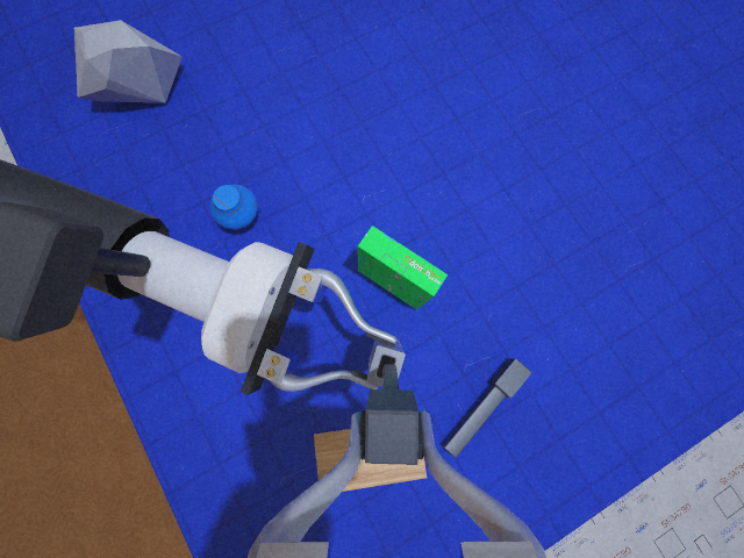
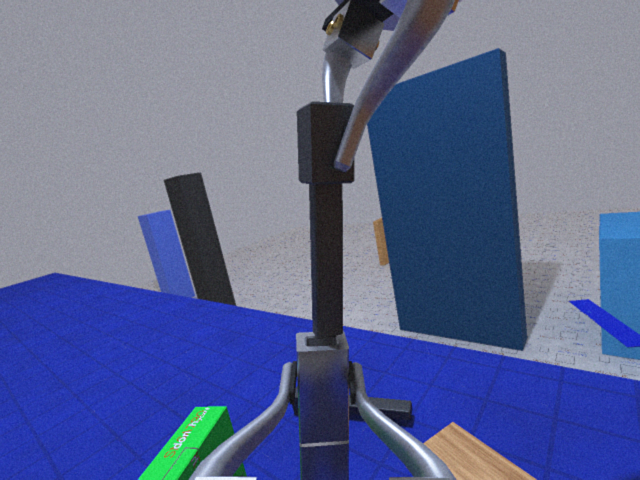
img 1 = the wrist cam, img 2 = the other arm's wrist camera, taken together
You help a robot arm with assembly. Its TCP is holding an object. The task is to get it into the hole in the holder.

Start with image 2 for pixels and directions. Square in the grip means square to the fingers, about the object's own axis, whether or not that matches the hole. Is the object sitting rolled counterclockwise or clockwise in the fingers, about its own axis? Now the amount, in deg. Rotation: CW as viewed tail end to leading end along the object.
2° clockwise
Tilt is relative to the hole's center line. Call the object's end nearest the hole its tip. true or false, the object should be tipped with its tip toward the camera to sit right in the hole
true
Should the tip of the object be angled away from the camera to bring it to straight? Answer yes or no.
no
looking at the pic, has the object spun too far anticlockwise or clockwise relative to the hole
anticlockwise
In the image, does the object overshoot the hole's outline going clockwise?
No.
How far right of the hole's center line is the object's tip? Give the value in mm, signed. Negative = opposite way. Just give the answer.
2.8
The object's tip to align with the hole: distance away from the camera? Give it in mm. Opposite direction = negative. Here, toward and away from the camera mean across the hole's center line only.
-3.4
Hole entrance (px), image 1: (386, 367)
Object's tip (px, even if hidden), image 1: (389, 375)
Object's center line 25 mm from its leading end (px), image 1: (390, 385)
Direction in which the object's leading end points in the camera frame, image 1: [0.04, 0.03, 1.00]
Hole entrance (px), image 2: (321, 340)
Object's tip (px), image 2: (327, 333)
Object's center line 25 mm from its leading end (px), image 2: (327, 280)
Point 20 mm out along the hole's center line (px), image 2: (320, 296)
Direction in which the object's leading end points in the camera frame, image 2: [0.02, 0.98, 0.21]
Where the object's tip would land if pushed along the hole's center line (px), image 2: (327, 336)
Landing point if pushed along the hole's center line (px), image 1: (389, 374)
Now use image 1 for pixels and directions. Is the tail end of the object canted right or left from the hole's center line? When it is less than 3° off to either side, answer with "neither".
neither
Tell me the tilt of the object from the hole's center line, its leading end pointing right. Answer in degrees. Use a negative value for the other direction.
1
